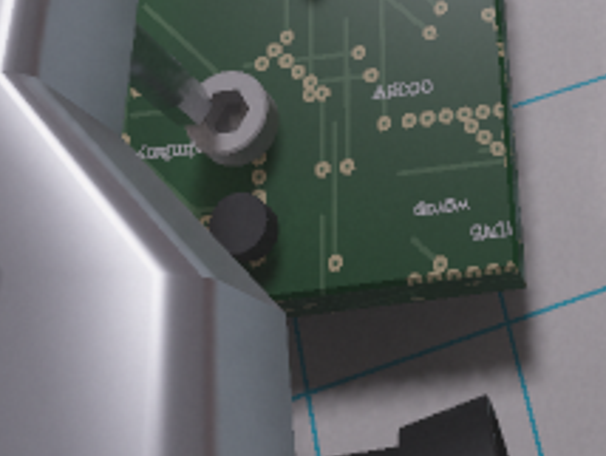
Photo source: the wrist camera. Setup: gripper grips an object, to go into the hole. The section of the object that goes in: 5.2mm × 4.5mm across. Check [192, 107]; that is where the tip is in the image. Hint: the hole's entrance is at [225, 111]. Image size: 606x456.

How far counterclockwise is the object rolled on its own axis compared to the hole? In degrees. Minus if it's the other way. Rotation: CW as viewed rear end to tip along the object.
-5
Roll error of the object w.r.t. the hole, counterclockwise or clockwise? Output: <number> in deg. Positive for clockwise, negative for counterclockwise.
5
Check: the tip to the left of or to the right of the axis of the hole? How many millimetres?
left, 3.2 mm
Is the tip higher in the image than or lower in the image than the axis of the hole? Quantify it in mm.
lower, 0.3 mm
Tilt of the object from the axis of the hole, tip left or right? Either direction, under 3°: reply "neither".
neither
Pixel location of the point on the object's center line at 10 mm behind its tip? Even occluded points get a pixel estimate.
[168, 86]
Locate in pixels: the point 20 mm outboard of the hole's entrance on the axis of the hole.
[180, 68]
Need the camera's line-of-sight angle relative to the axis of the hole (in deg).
20°
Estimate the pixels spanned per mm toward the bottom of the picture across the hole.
8.2
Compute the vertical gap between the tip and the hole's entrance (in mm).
3.5 mm
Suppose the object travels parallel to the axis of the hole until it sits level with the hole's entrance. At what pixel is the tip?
[199, 114]
